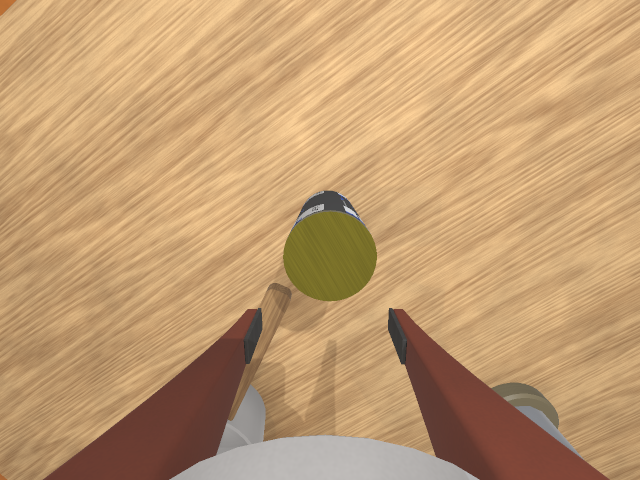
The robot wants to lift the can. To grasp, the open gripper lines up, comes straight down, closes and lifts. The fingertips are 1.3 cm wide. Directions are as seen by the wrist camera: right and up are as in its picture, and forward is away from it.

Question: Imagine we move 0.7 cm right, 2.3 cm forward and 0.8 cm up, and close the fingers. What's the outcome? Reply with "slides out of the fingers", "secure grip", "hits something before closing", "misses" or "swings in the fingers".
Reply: slides out of the fingers

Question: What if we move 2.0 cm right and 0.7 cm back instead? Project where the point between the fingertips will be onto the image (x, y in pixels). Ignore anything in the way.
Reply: [364, 321]

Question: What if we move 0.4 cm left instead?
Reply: [317, 318]
